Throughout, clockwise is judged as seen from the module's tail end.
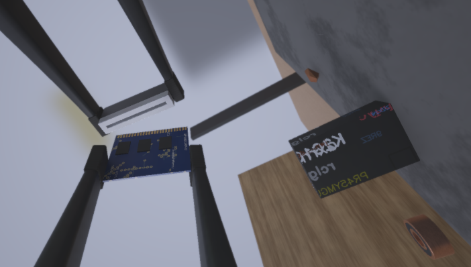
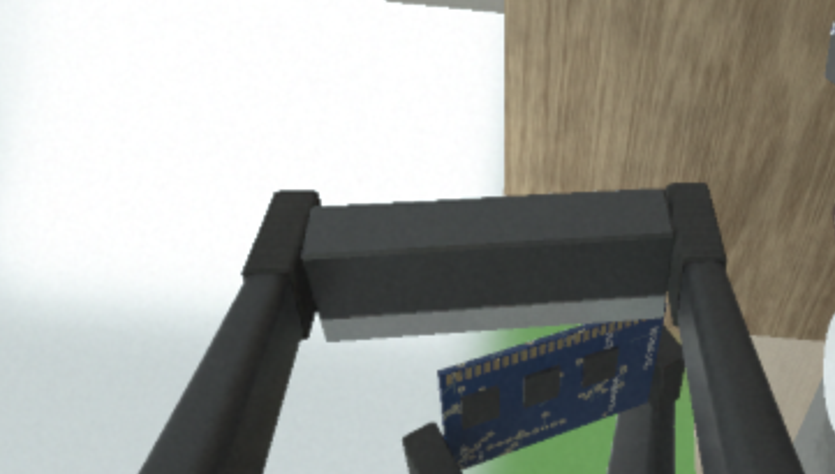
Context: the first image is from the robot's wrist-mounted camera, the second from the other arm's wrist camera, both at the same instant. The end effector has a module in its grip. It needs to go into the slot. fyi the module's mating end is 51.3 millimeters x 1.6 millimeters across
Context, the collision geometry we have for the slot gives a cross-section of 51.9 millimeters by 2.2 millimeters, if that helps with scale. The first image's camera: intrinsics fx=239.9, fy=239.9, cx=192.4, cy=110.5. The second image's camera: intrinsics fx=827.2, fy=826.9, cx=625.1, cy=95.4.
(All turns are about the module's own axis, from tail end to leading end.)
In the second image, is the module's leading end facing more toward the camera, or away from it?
Toward
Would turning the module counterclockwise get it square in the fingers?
No
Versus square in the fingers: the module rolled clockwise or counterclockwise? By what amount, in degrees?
Counterclockwise, 10°
